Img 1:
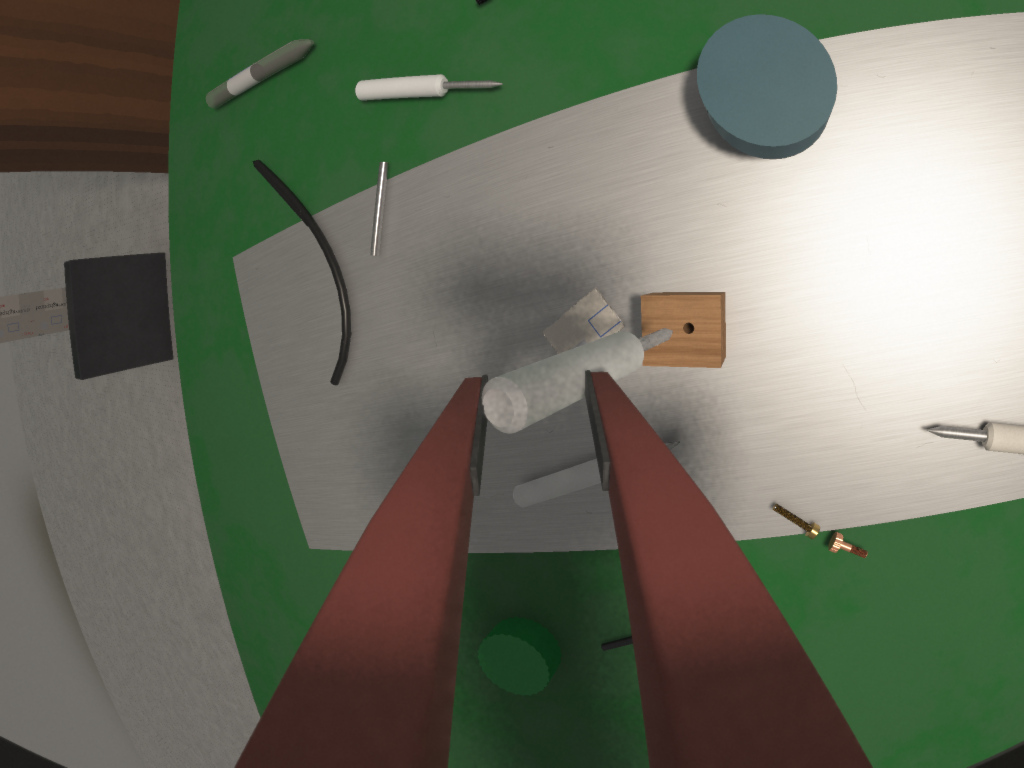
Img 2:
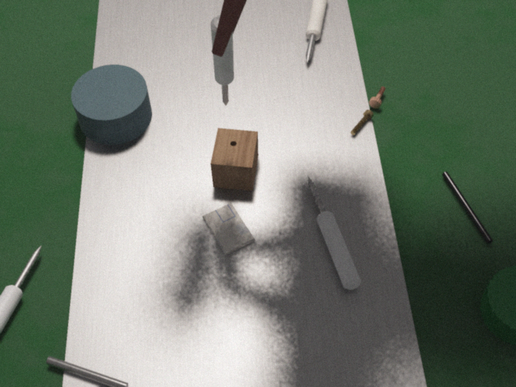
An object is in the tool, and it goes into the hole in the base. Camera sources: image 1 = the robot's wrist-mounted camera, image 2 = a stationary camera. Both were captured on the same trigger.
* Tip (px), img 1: (672, 331)
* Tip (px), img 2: (225, 105)
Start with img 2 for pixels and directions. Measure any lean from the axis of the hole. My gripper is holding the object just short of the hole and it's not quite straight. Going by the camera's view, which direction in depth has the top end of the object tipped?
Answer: Toward the camera
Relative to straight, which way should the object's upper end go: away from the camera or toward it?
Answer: Its upper end should go away from the camera.
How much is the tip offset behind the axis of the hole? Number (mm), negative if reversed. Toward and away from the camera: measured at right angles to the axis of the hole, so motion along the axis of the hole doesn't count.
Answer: 0.5
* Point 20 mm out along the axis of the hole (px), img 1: (681, 333)
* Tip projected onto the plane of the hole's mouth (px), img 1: (688, 320)
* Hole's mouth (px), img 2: (233, 143)
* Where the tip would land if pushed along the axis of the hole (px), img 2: (228, 143)
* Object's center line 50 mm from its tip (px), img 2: (223, 65)
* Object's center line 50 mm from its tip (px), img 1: (603, 361)
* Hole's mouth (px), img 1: (688, 328)
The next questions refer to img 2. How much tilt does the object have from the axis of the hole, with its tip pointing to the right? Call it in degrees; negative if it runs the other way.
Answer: -1
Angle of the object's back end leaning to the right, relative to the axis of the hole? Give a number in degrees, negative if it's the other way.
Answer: 1
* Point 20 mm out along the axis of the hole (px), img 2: (232, 125)
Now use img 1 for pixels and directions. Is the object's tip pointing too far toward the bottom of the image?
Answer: No
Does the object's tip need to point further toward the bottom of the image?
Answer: Yes
